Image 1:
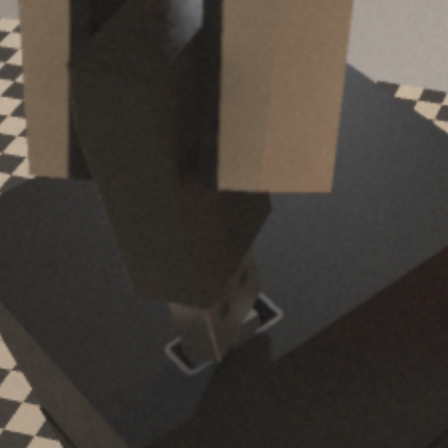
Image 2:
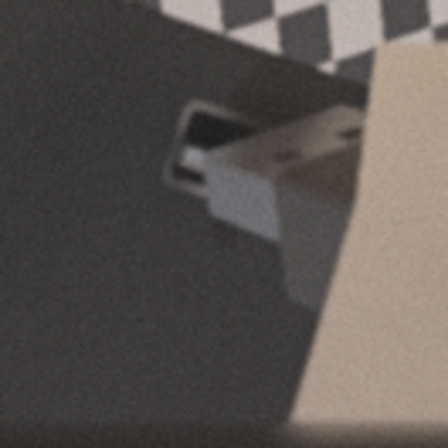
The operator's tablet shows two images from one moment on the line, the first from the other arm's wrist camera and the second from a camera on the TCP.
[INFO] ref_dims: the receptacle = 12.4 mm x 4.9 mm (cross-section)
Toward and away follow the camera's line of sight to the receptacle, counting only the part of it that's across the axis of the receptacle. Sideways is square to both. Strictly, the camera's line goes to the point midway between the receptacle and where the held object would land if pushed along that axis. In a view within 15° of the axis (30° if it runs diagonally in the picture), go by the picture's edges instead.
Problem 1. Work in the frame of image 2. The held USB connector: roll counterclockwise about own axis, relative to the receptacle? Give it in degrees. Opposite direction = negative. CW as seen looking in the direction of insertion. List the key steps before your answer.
Across its tip, its midline runs from (272, 128) to (280, 188)
Matched to the receptacle, that would run from (287, 127) to (266, 189)
So it's rolled about 32° counterclockwise
Answer: 32
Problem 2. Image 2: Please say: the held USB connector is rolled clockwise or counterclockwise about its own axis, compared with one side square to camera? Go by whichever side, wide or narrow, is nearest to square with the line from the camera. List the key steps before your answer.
Across its tip, its midline runs from (272, 128) to (280, 188)
Square to the camera, that would run from (288, 128) to (265, 189)
So it's rolled about 34° counterclockwise
Answer: Counterclockwise
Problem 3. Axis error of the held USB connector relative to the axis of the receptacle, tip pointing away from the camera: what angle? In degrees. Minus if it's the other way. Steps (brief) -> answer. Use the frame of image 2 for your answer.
Tip at (276, 158)
10 mm back along its center line: (362, 190)
If it were straight, that would be at (366, 193)
The difference has a component of 4.9 px towards the camera
At about 11.25 px/mm, that's 4.9 / 11.25 = 0.4 mm
Its rear end leans asin(0.4 / 10) = 2° that way, so its tip points away from the camera
Answer: 2
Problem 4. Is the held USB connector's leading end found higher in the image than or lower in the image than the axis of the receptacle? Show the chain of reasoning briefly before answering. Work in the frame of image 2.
Tip at (276, 158), receptacle at (247, 163)
Gap along the axis ≈ 2.7 mm
Pushed straight in, it lands at (253, 149)
Its miss has a component of 14.7 px up in the image
Scale that way ≈ 14.34 px/mm
Offset = 14.7 / 14.34 = 1.0 mm
Answer: Higher
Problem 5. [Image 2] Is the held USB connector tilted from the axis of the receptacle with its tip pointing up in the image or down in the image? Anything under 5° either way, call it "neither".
neither
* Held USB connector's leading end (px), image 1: (224, 322)
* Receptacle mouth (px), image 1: (224, 331)
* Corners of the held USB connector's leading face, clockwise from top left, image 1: (228, 283), (262, 290), (220, 364), (183, 356)
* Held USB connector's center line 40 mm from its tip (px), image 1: (150, 34)
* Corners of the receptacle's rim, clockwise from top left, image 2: (192, 107), (323, 150), (300, 215), (168, 175)
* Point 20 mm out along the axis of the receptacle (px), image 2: (430, 236)
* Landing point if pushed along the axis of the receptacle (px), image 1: (229, 336)
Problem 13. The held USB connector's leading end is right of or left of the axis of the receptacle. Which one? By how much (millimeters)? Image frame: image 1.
Right, 0.3 mm
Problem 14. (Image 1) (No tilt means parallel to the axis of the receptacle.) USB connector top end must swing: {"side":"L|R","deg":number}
{"side":"L","deg":3}
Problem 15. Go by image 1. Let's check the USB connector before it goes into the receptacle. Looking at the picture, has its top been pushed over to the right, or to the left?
Right
